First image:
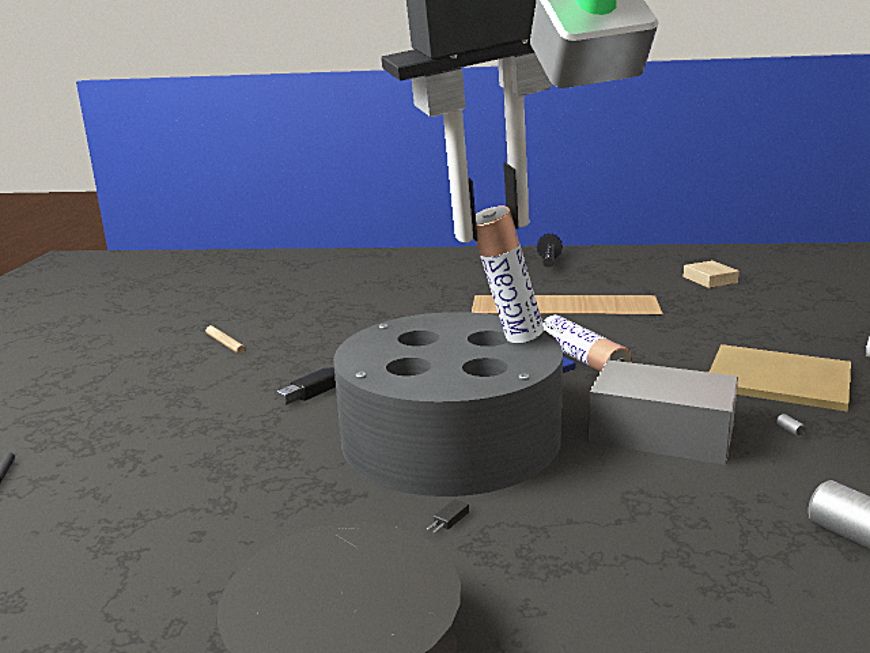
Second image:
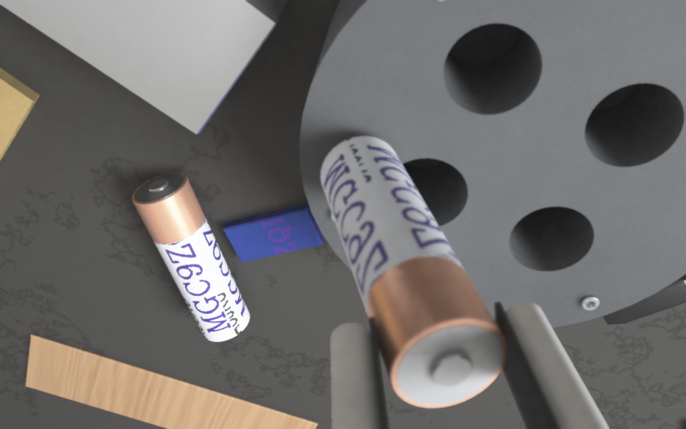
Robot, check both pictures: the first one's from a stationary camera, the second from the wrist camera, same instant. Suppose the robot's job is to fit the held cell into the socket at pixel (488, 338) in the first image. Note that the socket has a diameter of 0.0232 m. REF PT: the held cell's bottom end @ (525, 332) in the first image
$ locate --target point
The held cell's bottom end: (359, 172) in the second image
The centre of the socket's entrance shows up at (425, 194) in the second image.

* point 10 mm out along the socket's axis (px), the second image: (425, 215)

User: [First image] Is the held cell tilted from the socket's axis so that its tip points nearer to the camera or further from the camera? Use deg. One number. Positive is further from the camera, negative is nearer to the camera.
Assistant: +8
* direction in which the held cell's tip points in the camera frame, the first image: [0.30, 0.84, 0.44]
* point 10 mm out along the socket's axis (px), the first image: (488, 321)
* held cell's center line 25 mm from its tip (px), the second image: (383, 223)
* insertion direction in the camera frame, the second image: [0.09, -0.58, 0.81]

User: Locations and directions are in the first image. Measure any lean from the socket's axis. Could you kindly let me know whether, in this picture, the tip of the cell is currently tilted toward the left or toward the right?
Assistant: The tip is tilted toward the right.

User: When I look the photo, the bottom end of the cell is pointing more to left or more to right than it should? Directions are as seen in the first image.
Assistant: right

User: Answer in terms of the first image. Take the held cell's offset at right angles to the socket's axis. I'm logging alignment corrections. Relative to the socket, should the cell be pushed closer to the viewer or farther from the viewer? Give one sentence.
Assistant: It should be pushed farther from the viewer.

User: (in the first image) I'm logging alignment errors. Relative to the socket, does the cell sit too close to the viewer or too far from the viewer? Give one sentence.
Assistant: It sits too close to the viewer.
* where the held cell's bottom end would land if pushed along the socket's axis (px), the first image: (525, 340)
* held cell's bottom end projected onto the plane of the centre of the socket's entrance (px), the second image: (360, 163)

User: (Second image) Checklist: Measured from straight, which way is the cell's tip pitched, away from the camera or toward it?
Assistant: The tip is pitched 3° away from the camera.

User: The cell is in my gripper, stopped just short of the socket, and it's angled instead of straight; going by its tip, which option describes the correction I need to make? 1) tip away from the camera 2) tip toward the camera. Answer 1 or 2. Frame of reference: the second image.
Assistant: 2
